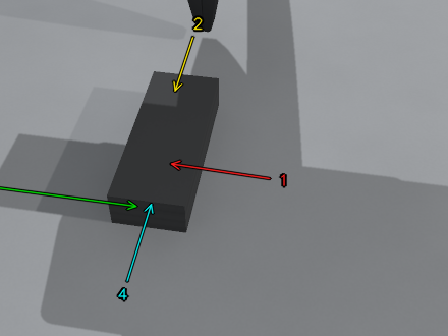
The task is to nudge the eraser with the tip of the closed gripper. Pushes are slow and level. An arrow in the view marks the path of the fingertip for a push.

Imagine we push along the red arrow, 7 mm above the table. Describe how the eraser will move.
It slides, and turns clockwise by about 15° (seen from above).
